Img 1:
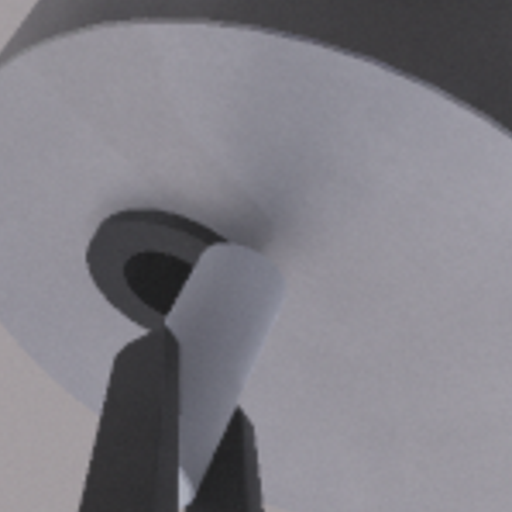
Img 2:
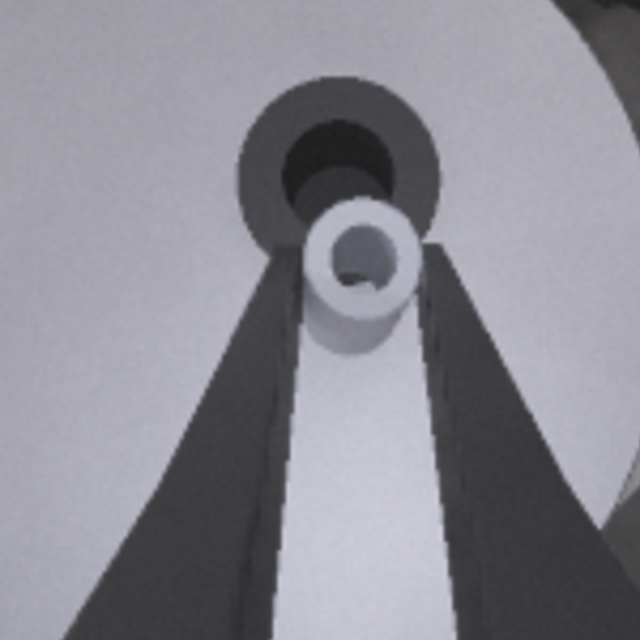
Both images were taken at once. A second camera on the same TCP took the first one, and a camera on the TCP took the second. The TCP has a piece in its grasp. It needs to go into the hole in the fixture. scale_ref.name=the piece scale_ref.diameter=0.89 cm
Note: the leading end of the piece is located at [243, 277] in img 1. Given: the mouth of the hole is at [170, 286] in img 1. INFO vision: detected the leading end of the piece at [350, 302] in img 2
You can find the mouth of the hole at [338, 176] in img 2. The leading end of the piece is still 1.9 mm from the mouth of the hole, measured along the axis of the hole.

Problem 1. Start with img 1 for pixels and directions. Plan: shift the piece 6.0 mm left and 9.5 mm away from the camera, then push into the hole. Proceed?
No. Swing the piece's tail end 3° right, pivoting on its tip. Then make that move, and guide it straight in.
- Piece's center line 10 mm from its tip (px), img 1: [201, 360]
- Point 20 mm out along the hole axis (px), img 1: [89, 457]
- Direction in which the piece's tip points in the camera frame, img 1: [0.41, -0.60, 0.69]
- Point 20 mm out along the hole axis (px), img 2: [334, 125]
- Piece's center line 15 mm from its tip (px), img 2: [359, 274]
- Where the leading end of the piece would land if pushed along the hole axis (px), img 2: [350, 305]
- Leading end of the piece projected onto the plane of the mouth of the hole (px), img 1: [249, 262]
